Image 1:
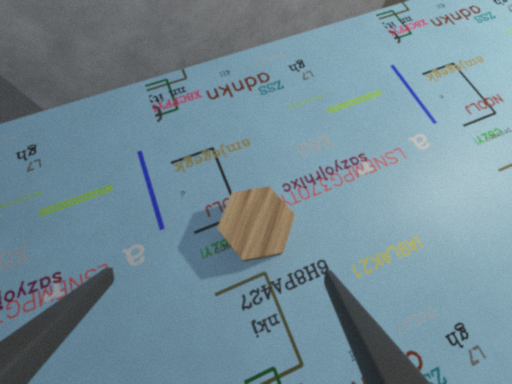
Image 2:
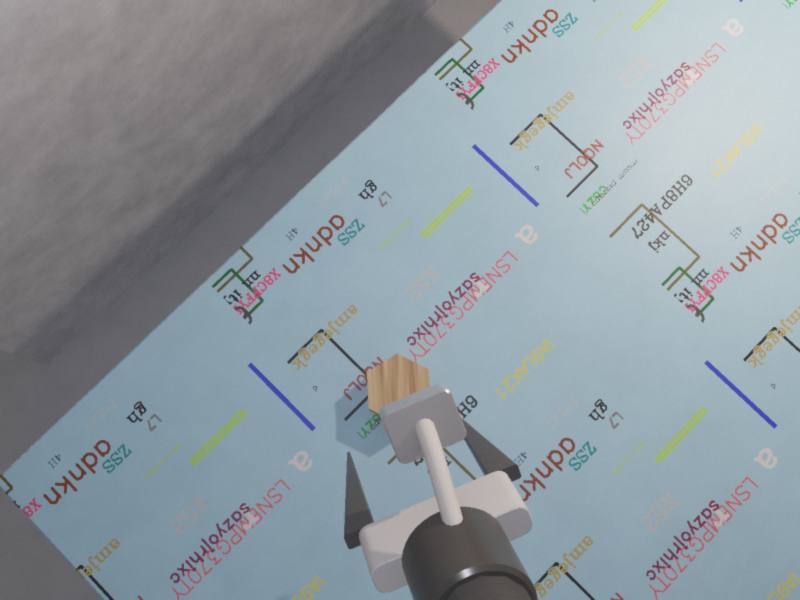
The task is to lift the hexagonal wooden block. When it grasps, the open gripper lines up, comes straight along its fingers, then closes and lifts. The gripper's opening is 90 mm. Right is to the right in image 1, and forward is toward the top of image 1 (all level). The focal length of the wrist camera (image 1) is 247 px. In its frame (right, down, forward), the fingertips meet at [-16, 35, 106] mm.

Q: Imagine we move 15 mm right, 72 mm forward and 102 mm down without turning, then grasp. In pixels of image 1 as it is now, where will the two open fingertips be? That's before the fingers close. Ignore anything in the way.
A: [204, 191] and [303, 192]

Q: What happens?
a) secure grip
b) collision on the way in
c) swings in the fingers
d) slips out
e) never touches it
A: d

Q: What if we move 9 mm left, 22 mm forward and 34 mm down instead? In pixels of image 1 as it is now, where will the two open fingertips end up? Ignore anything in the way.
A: [135, 234] and [289, 236]

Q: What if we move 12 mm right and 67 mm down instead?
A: [184, 274] and [315, 276]

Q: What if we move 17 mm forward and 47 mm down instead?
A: [158, 246] and [301, 248]

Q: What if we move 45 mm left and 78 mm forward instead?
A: [55, 117] and [227, 119]

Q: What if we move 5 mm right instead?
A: [126, 273] and [336, 276]

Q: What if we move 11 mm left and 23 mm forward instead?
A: [99, 219] and [296, 222]

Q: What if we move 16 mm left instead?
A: [76, 273] and [287, 276]

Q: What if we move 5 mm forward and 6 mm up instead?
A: [107, 260] and [327, 263]
